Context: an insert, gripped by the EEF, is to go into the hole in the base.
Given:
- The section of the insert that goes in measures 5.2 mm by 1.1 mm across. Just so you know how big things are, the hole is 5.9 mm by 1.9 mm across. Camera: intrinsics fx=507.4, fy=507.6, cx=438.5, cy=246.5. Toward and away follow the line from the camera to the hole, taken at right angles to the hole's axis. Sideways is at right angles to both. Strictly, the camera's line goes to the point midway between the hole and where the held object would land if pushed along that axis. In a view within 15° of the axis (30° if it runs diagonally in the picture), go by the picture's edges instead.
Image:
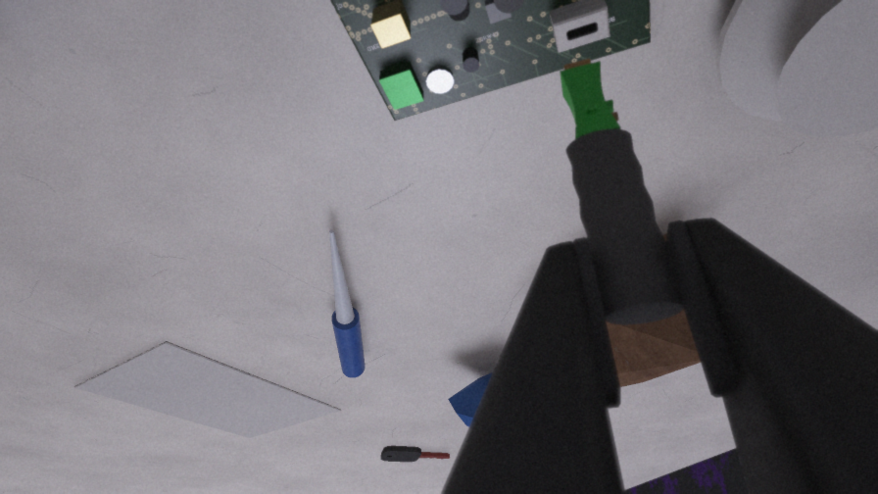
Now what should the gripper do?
Tilt the insert's rear end 3° to the near side, pivoting on its leading end. Roll it 3° counterclockwise, as seen from its rear end. Move the insert 2.9 mm right. Then push it straight in.

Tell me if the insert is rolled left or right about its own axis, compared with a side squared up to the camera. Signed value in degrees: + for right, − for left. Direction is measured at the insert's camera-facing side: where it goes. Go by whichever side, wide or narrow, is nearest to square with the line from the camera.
+8

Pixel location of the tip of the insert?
(576, 63)

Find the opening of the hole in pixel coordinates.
(582, 31)

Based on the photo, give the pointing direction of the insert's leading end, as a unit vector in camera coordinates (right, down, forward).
[-0.02, -0.83, 0.55]

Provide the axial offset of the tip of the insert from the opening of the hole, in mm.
10.2

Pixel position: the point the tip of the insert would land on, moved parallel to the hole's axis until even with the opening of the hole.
(568, 36)

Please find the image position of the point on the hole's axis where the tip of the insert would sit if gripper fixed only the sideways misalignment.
(591, 58)
